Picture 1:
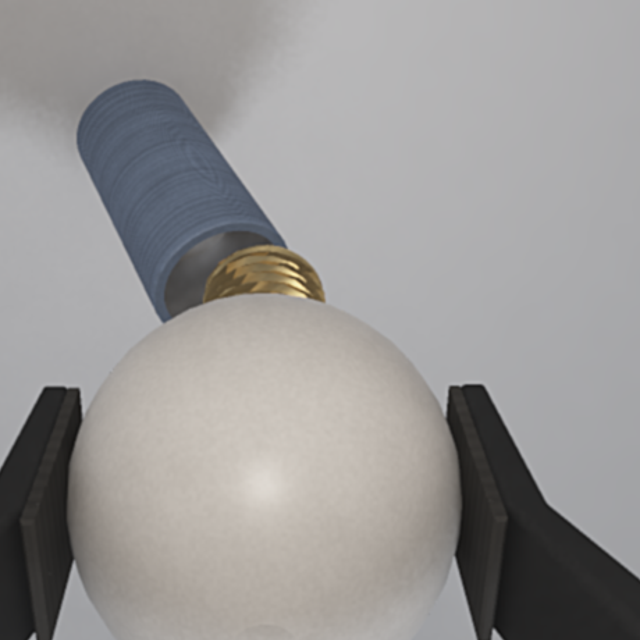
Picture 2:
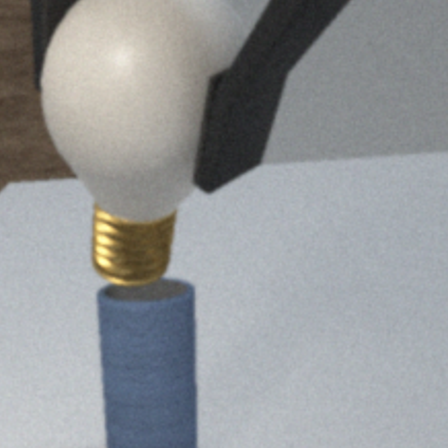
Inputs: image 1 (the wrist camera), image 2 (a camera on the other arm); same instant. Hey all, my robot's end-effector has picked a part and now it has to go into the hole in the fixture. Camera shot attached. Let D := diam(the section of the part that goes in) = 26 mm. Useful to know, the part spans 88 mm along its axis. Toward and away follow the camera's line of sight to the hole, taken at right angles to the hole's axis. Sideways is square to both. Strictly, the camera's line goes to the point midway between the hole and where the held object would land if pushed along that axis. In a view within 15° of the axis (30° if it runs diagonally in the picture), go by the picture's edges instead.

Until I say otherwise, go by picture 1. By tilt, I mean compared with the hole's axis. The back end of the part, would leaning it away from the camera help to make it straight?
Yes
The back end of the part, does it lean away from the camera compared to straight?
No
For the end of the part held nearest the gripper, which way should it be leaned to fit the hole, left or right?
right
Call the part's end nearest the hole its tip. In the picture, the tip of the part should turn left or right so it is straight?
left
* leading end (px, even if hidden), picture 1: [264, 297]
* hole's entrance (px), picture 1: [223, 282]
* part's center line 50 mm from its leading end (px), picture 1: [265, 447]
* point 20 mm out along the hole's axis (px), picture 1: [260, 343]
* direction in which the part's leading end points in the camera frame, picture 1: [-0.02, -0.39, 0.92]
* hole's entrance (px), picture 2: [145, 289]
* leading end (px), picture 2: [129, 262]
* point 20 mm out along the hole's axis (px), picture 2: [143, 227]
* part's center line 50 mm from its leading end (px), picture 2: [144, 121]
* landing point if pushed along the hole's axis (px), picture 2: [130, 287]
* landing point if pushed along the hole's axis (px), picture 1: [249, 273]
